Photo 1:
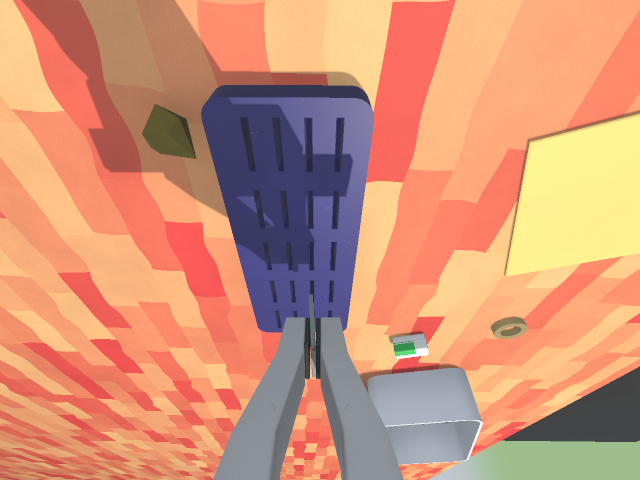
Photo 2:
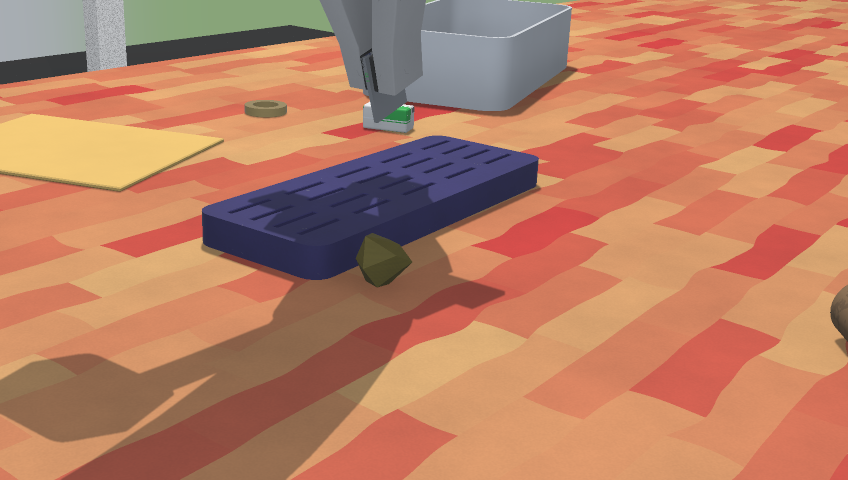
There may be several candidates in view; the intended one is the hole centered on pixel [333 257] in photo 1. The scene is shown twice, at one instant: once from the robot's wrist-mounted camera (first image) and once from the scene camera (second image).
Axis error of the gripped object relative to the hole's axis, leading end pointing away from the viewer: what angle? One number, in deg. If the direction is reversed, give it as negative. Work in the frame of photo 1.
15
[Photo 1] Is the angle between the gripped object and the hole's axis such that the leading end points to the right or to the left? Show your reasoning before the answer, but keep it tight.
Leading end at (311, 311)
30 mm back along its center line: (313, 356)
If it were straight, that would be at (310, 366)
The difference has a component of 4.1 px to the right
At about 2.14 px/mm, that's 4.1 / 2.14 = 1.9 mm
Its back end leans asin(1.9 / 30) = 4° that way, so its leading end points to the left
Answer: left
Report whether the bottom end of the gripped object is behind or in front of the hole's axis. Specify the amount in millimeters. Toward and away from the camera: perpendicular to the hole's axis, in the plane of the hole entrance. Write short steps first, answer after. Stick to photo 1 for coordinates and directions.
Photo 1: leading end at (311, 311), hole at (333, 257)
Photo 2: leading end at (391, 112), hole at (353, 171)
Let g be the gap along the axis, d the offset away from photo 1's camera, and s the offset to the right in photo 1
s ≈ -12.7 mm
In photo 1 it looks 29.1 mm out along the axis: 0.74 g + 0.67 d + 0.03 s = 29.1
In photo 2 it looks 28.4 mm out along the axis: 0.96 g + 0.23 d + 0.17 s = 28.4
Solving: g = 29.0 mm, d = 12.0 mm
Answer: 12.0 mm behind
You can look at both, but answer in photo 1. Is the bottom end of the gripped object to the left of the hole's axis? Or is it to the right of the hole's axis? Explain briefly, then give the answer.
Leading end at (311, 311), hole at (333, 257)
Gap along the axis ≈ 29.2 mm
Pushed straight in, it lands at (312, 270)
Its miss has a component of 21.1 px to the left
Scale that way ≈ 1.66 px/mm
Offset = 21.1 / 1.66 = 12.7 mm
Answer: left
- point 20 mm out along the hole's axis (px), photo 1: (334, 284)
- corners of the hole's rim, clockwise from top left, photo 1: (331, 242), (336, 242), (334, 270), (330, 270)
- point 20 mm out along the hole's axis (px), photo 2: (354, 131)
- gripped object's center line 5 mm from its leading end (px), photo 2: (389, 102)
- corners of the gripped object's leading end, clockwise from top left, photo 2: (374, 122), (403, 101), (407, 101), (377, 123)
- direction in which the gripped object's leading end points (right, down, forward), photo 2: [0.16, 0.85, 0.51]
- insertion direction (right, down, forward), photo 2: [-0.04, 0.94, 0.35]
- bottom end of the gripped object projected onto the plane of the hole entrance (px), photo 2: (389, 171)
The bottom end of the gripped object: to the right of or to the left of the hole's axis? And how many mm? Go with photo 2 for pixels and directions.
17.1 mm right
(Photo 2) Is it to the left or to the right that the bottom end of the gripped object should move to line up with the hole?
left
